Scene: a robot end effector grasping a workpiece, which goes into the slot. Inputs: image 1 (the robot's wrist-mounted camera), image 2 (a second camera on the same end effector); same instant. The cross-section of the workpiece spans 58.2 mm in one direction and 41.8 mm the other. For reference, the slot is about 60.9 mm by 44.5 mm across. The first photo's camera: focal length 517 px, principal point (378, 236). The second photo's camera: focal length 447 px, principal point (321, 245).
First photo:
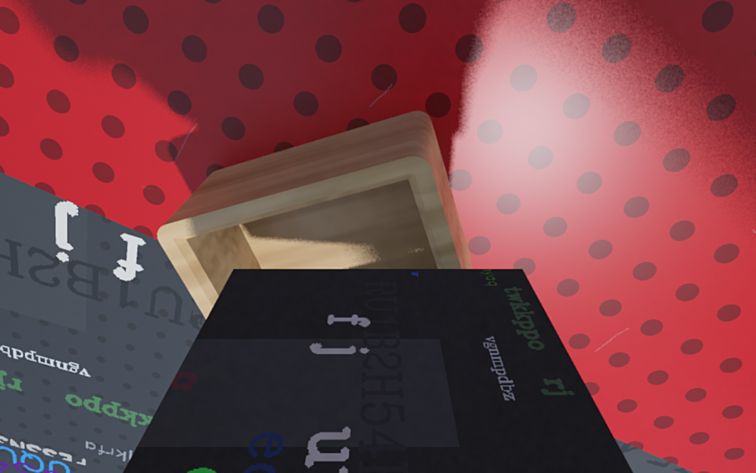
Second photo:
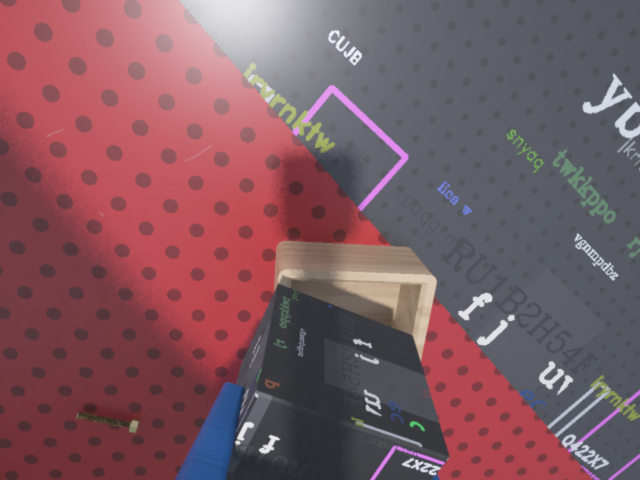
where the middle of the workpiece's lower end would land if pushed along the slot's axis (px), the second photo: (318, 318)
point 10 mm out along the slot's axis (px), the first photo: (314, 309)

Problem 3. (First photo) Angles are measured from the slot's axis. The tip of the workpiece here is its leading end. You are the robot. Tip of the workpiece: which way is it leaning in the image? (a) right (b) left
b

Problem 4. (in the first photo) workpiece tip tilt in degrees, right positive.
-4
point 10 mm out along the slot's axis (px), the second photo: (357, 338)
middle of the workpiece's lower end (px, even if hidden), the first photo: (377, 351)

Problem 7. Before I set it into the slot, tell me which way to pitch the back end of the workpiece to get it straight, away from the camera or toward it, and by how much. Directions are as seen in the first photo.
Away from the camera by 6°

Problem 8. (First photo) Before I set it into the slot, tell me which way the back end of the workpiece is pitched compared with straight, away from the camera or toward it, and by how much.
Toward the camera by 6°

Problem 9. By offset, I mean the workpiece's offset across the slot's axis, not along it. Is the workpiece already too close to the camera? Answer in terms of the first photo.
Yes

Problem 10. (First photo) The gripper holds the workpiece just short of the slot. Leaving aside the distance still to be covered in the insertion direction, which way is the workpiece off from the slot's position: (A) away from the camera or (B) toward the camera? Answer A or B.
B
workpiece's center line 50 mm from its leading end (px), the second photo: (325, 449)
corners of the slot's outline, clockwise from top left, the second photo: (291, 281), (423, 286), (407, 367), (285, 366)
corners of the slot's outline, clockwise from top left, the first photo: (182, 242), (408, 182), (455, 328), (255, 367)
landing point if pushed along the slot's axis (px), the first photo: (386, 286)
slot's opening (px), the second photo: (353, 327)
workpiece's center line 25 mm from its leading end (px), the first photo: (377, 439)
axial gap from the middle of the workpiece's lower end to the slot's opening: 24.7 mm
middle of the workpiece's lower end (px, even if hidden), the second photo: (325, 348)

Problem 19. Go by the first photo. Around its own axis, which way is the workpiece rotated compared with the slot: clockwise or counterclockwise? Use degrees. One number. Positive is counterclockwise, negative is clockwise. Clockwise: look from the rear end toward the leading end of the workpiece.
-18
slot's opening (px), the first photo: (322, 286)

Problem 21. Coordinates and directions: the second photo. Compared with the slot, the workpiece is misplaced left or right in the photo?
Left

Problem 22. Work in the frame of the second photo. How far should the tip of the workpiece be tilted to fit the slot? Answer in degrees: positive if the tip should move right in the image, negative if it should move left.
-8°
